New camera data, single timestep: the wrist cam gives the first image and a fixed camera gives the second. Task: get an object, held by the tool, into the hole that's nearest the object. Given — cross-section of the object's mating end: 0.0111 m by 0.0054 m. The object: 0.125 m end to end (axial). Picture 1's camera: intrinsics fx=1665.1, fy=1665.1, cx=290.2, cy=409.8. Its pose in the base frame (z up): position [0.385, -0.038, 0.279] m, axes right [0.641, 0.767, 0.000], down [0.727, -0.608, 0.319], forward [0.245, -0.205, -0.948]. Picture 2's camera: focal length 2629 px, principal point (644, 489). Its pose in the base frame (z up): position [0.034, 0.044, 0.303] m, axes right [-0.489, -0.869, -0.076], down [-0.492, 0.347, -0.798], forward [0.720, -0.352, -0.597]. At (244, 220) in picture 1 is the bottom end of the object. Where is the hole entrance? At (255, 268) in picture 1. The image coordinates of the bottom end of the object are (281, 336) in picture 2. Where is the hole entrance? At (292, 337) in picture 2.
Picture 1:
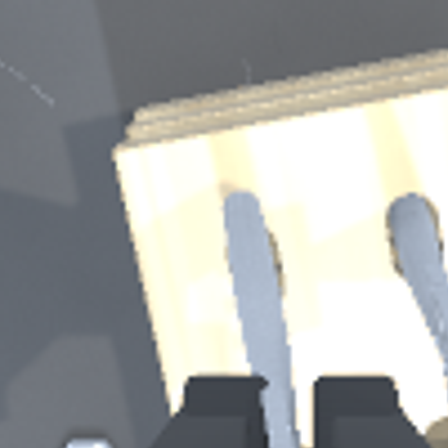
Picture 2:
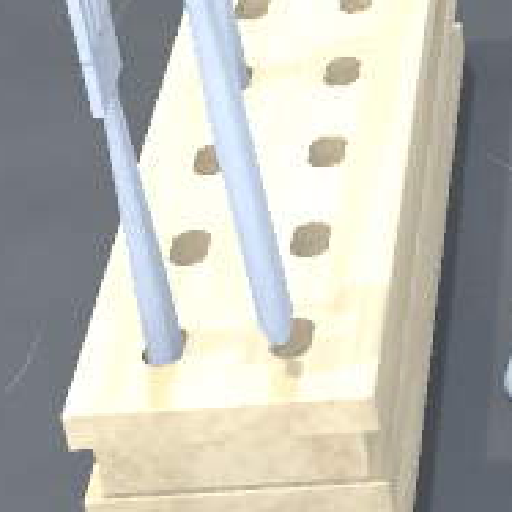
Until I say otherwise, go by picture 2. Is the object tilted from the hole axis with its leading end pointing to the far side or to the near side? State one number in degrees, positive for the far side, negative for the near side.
-5

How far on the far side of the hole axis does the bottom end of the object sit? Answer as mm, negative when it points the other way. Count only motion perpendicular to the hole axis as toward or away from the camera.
-8.2

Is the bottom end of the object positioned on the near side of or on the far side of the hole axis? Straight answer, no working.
near side

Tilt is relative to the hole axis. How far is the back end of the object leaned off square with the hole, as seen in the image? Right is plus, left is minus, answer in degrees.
-3°

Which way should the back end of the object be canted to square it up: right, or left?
It should be canted right.

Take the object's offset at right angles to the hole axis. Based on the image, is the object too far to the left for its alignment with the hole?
Yes

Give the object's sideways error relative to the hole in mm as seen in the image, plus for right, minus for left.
-1.9 mm

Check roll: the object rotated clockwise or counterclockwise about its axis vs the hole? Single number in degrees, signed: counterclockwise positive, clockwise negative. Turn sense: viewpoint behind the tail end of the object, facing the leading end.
0
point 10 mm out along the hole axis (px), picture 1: (253, 285)
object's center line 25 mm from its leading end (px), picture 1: (253, 274)
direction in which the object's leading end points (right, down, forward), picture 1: [-0.07, -0.38, 0.92]
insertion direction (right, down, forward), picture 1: [0.00, -0.32, 0.95]
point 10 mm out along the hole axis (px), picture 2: (283, 291)
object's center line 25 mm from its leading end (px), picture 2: (250, 212)
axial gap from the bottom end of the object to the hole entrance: 5.8 mm
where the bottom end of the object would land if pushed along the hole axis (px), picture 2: (286, 363)
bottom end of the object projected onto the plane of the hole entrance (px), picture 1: (245, 211)
